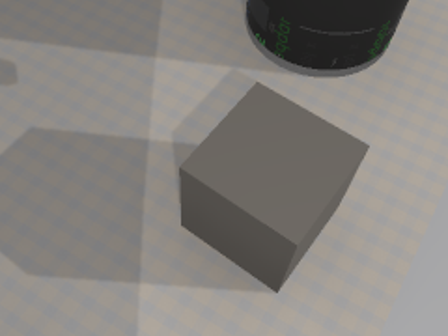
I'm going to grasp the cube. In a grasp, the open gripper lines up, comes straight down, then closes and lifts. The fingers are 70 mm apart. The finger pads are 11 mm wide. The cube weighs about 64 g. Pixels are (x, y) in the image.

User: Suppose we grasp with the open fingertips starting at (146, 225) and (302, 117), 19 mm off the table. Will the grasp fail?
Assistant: No.
